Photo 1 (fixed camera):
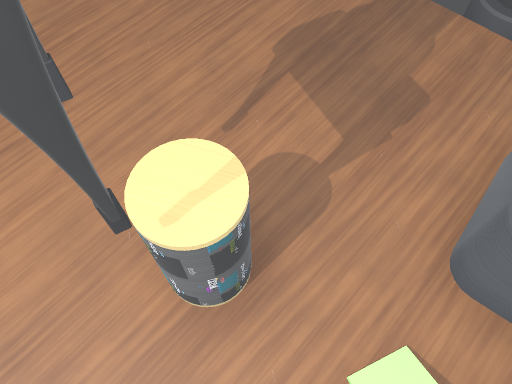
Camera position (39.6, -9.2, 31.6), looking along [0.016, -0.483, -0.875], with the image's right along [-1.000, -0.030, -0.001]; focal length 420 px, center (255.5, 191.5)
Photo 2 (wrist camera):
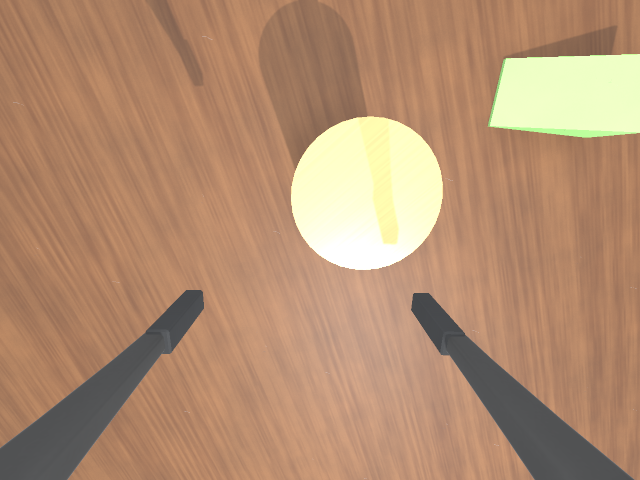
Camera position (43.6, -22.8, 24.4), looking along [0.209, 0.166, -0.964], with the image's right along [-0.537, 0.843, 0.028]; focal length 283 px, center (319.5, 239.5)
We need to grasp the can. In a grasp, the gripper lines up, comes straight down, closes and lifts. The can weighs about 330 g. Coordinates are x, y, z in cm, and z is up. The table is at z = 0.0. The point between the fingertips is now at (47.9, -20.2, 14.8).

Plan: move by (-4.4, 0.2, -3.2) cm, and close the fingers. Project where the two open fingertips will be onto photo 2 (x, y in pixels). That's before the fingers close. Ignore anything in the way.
(277, 191) and (448, 196)

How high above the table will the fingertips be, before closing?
11.6 cm

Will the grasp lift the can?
Yes.

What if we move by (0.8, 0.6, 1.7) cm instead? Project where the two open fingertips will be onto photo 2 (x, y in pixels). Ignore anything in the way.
(191, 349) and (428, 351)
